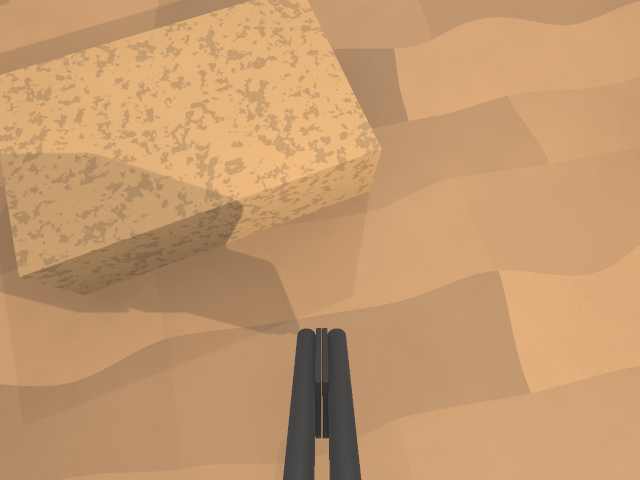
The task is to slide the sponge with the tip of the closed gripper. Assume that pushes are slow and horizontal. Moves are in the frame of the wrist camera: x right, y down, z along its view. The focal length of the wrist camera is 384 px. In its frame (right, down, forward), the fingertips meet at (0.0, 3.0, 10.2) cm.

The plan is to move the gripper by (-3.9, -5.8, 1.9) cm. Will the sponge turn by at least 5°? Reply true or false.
false
